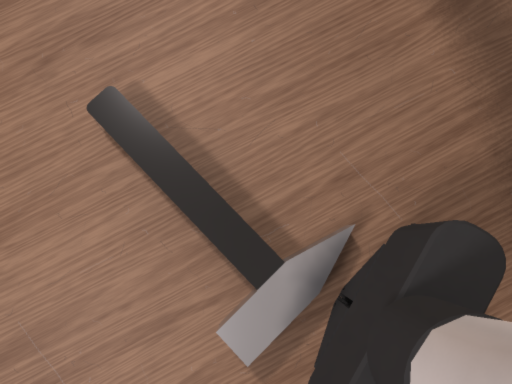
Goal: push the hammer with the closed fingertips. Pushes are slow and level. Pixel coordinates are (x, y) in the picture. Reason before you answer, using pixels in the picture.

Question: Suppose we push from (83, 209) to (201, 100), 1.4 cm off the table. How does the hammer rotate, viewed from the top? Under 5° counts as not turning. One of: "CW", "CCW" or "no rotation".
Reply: Center of mass: (271, 283)
Looking along the push, its line passes 13.0 cm left of the center of mass.
Pushing on the left turns it clockwise.
Answer: CW
